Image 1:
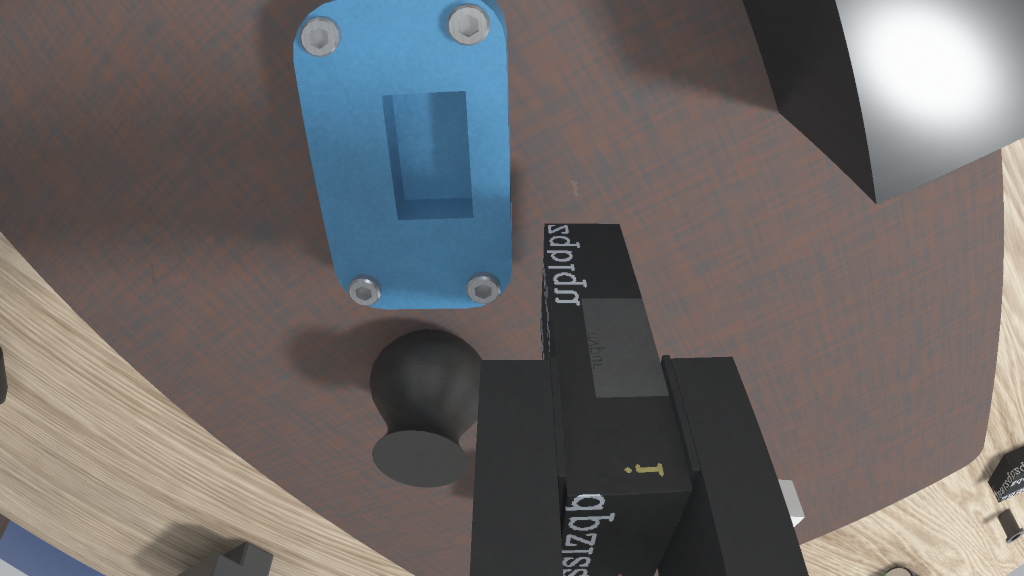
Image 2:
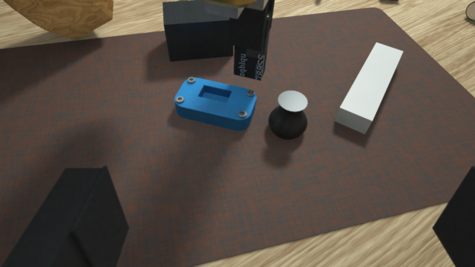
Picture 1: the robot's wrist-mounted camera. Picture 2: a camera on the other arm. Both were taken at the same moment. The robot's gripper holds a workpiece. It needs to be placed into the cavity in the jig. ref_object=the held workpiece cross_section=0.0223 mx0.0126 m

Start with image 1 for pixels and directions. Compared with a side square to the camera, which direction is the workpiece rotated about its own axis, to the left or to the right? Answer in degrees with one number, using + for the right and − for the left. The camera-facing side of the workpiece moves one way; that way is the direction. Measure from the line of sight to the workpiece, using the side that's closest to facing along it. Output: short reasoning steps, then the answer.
Across its leading end, its midline runs from (542, 278) to (613, 278)
Square to the camera, that would run from (542, 283) to (613, 272)
So it's rolled about 11° to the right
Answer: 11
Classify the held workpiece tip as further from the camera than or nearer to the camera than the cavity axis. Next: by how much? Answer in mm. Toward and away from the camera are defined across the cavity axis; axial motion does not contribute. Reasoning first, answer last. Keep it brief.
Image 1: leading end at (577, 278), cavity at (429, 158)
Image 2: leading end at (249, 72), cavity at (215, 93)
Let g be the gap along the axis, d the offset away from image 1's camera, and s the offset to the right in image 1
s ≈ 25.9 mm
In image 1 it looks 11.9 mm out along the axis: 0.42 g + 0.86 d - 0.29 s = 11.9
In image 2 it looks 15.7 mm out along the axis: 0.72 g - 0.27 d + 0.64 s = 15.7
Solving: g = 6.1 mm, d = 19.6 mm
Answer: 19.6 mm further
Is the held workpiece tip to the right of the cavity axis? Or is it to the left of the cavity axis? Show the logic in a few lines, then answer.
Leading end at (577, 278), cavity at (429, 158)
Gap along the axis ≈ 6.3 mm
Pushed straight in, it lands at (574, 258)
Its miss has a component of 148.3 px to the right
Scale that way ≈ 5.73 px/mm
Offset = 148.3 / 5.73 = 25.9 mm
Answer: right
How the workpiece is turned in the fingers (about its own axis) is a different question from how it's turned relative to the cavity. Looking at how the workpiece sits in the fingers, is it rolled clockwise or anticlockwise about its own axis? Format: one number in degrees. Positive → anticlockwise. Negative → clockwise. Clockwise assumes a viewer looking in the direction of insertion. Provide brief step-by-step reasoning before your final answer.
Across its leading end, its midline runs from (542, 278) to (613, 278)
Square in the fingers, that would run from (542, 278) to (613, 278)
So it's rolled about 0°
Answer: 0
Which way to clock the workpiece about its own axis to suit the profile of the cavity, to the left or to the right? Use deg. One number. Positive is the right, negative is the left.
-1
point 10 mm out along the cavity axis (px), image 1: (421, 185)
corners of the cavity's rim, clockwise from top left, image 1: (381, 95), (465, 90), (473, 218), (398, 220)
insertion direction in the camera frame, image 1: [0.00, -0.59, 0.80]
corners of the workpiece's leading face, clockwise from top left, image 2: (238, 65), (264, 71), (260, 80), (233, 74)
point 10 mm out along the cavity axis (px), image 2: (214, 84)
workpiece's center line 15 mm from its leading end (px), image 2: (250, 57)
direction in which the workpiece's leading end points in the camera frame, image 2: [-0.03, 0.63, 0.77]
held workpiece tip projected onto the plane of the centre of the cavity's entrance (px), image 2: (248, 78)
